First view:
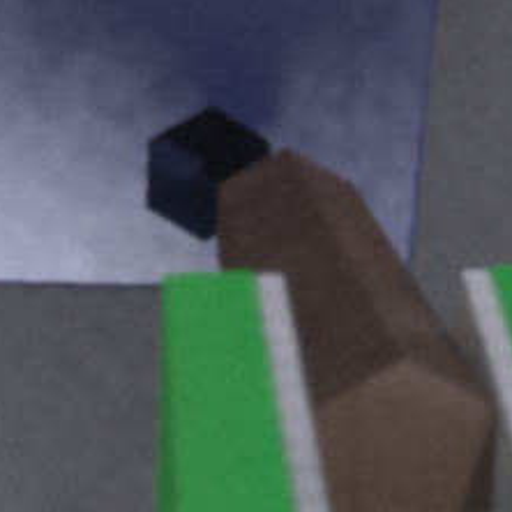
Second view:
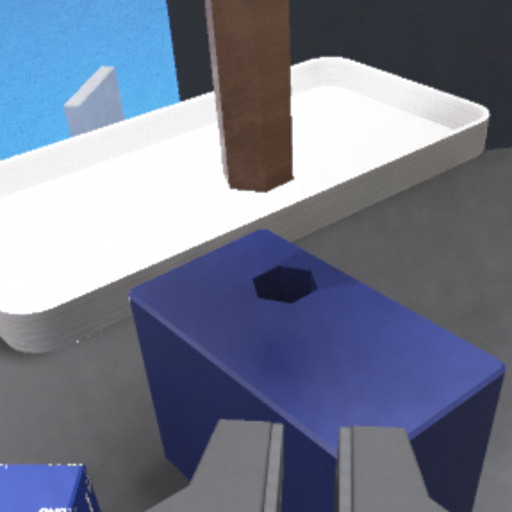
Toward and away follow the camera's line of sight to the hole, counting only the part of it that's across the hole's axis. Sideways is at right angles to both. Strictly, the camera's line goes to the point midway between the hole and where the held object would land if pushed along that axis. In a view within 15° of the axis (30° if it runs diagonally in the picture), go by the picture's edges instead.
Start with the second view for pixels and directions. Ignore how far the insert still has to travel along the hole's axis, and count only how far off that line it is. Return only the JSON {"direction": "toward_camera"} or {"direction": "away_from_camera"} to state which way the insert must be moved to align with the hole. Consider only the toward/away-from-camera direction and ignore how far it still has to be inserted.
{"direction": "toward_camera"}
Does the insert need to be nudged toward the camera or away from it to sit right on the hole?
Toward it
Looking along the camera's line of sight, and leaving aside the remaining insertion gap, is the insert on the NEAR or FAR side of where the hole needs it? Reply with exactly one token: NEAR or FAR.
FAR
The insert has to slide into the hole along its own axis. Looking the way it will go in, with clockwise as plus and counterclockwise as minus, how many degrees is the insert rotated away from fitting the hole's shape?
-3°
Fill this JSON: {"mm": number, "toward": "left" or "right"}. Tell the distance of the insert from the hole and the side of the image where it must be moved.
{"mm": 4.7, "toward": "right"}
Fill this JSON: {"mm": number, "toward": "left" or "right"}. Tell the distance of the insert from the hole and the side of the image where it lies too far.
{"mm": 4.7, "toward": "left"}
